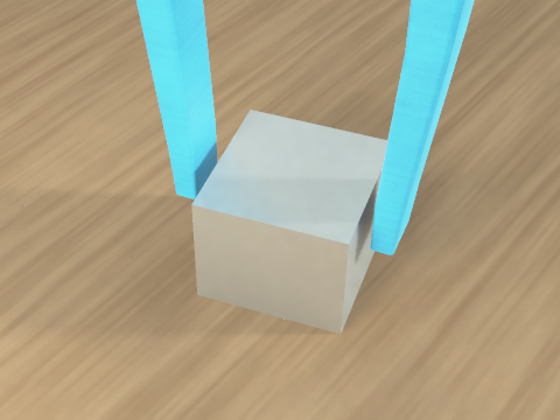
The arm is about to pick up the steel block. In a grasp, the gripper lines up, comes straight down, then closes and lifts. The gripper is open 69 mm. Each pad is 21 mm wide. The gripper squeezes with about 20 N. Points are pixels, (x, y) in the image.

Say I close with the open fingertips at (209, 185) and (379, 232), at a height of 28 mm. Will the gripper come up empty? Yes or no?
No
